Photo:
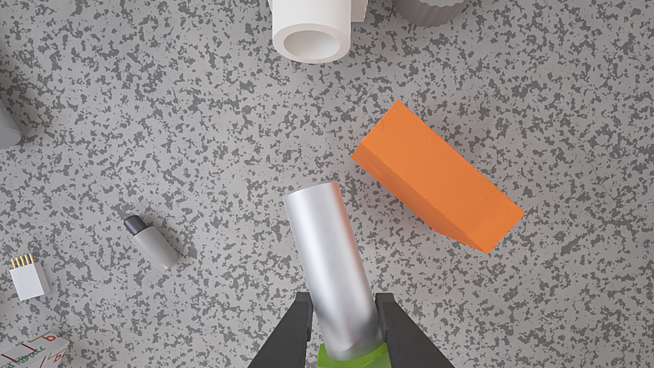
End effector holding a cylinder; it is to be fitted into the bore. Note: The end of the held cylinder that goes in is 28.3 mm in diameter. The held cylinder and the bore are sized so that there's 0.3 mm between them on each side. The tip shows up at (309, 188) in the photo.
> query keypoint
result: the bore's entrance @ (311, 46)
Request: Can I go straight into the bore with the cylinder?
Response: Not yet. Tilt the cylinder's tail end 17° left and 9° away from the camera, pivoting on its tip. Move the cylinder 11 mm away from the camera. Then push it straight in.
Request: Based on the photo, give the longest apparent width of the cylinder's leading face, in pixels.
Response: 51 px
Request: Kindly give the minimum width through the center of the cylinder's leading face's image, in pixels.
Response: 8 px
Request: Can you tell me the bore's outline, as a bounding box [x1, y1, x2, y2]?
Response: [283, 30, 339, 59]
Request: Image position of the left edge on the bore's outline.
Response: (283, 44)
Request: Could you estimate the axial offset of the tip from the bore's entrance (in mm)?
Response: 73 mm
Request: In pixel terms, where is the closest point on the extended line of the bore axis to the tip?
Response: (310, 188)
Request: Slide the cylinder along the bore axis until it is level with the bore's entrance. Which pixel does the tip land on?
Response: (311, 34)
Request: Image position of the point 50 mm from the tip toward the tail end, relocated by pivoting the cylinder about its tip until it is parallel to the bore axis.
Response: (308, 287)
